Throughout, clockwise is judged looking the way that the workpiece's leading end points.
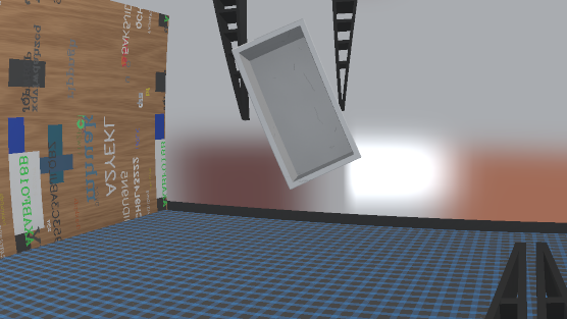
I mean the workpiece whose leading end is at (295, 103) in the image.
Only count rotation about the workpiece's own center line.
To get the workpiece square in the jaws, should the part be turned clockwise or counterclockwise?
counterclockwise
